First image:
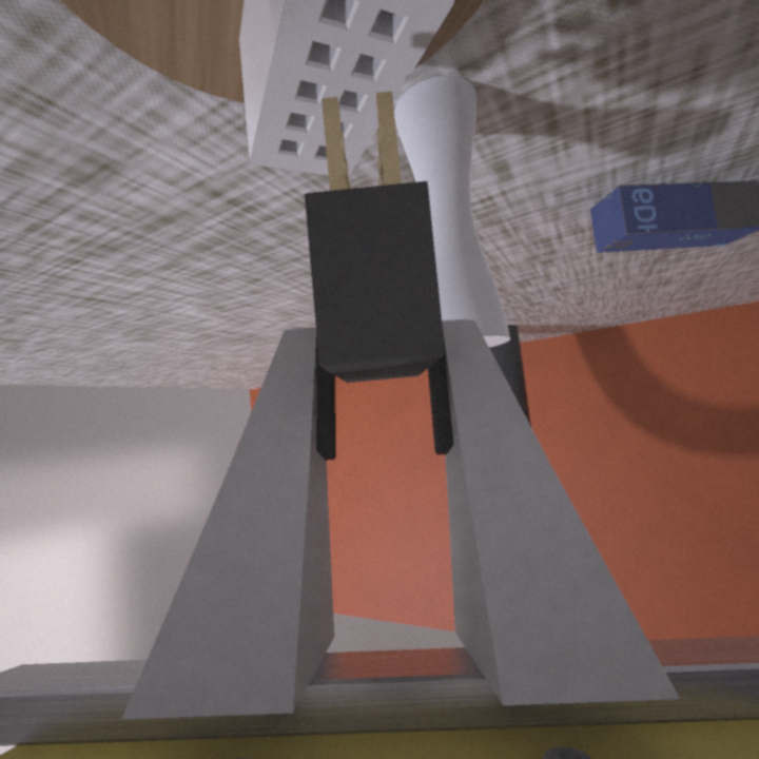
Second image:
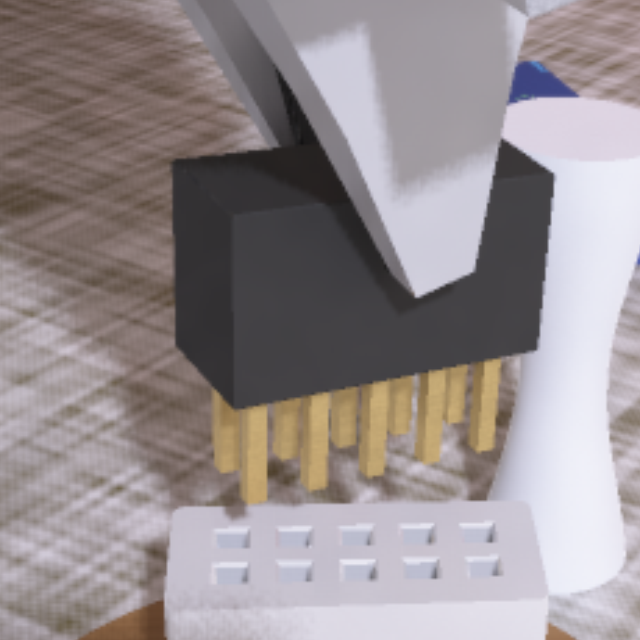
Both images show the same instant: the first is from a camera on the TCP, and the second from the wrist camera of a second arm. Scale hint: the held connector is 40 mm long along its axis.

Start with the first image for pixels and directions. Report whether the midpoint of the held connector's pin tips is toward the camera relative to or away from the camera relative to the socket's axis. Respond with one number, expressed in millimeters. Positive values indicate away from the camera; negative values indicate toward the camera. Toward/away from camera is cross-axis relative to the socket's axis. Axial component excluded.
2
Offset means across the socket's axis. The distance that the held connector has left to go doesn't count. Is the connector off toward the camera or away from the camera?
away from the camera
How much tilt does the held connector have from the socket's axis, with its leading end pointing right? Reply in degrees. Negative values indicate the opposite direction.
0.7
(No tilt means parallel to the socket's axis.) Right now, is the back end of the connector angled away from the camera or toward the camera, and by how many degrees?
Away from the camera, 1.8 degrees
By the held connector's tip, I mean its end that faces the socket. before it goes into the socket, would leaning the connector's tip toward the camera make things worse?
yes
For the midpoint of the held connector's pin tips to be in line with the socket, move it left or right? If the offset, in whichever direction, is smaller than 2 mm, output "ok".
Left
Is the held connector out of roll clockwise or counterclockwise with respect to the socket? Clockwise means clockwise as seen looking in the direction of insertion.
Counterclockwise
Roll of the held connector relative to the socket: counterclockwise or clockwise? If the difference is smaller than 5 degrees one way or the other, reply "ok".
Counterclockwise
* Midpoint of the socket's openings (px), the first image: [331, 97]
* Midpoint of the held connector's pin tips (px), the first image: [362, 161]
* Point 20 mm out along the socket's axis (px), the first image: [342, 201]
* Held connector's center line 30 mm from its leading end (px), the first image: [377, 320]
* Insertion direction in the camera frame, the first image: [-0.11, -0.99, 0.08]
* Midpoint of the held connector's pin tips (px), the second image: [357, 456]
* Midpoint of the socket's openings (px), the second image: [357, 552]
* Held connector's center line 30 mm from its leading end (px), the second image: [365, 241]
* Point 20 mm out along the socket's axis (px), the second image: [357, 418]
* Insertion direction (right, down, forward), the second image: [-0.09, 0.84, 0.53]
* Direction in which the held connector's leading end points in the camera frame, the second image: [-0.13, 0.84, 0.52]
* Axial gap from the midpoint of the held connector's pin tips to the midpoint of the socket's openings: 12 mm
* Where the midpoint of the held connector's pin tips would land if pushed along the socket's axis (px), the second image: [357, 531]
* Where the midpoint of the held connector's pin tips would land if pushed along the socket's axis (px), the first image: [356, 103]
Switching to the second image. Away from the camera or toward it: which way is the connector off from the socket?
away
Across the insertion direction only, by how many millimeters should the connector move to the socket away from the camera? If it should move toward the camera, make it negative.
-5 mm
